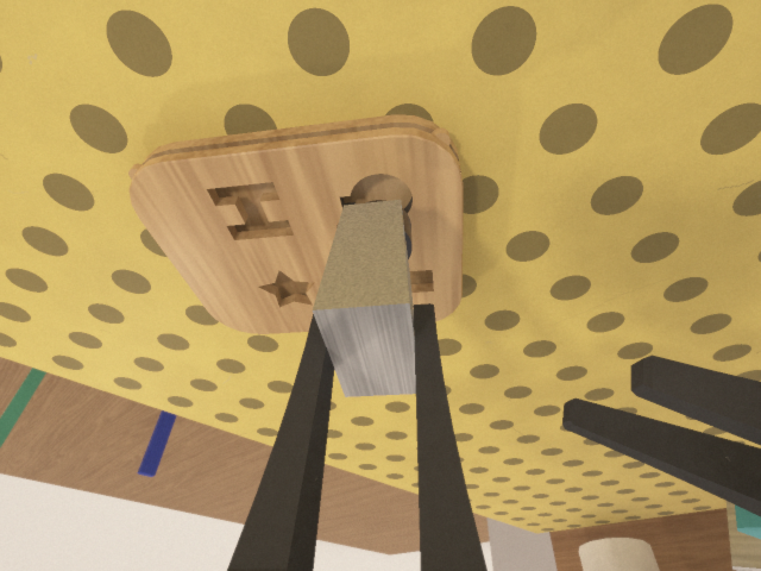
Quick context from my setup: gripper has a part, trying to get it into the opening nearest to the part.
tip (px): (379, 225)
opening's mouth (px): (381, 200)
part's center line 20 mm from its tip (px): (377, 277)
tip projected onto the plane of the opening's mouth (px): (381, 199)
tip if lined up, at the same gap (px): (379, 226)
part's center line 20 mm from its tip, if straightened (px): (377, 282)
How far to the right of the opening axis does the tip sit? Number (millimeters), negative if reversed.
0.0
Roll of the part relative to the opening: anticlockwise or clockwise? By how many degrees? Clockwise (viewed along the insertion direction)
0°
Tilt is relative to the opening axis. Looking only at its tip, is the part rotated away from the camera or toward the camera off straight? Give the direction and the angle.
Away from the camera, 4°
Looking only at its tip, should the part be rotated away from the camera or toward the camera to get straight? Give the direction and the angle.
Toward the camera, 4°
